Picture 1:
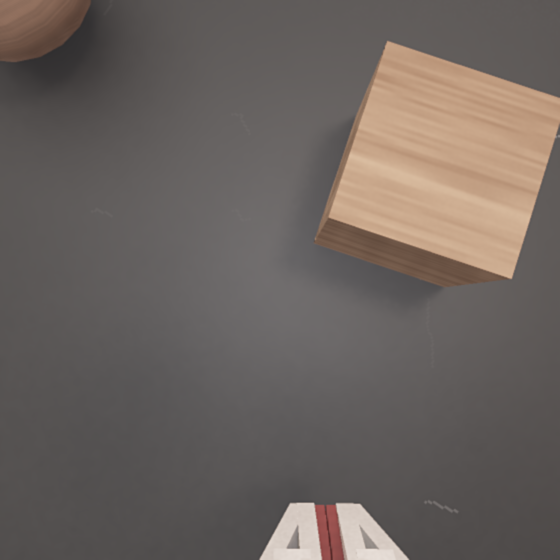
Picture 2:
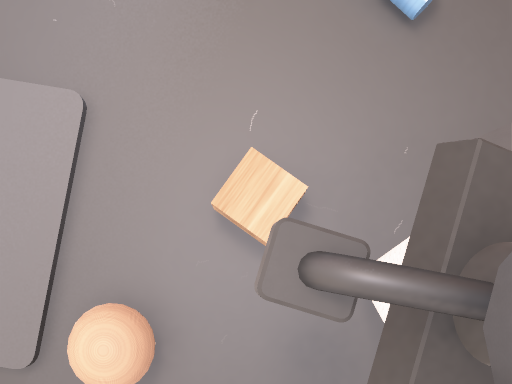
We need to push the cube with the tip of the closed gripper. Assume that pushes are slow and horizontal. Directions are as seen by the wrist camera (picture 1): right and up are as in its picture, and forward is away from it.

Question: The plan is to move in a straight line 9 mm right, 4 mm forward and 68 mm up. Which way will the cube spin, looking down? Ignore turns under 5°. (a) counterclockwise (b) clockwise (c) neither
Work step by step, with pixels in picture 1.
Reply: The push goes from [324, 517] to [366, 173].
In picture 1, it goes mostly up.
The center of mass is at [420, 182]. Projected to the push's height, it's at [436, 168].
The push's line passes left of the center of mass.
Pushing up, left of the center of mass, turns it clockwise.
Answer: b

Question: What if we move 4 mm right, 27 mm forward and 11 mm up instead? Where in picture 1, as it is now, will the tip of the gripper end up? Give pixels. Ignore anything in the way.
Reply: [330, 421]

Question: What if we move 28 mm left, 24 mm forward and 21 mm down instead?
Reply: [200, 555]

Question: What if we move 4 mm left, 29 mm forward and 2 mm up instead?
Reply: [296, 456]

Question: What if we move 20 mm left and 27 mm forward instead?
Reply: [234, 464]
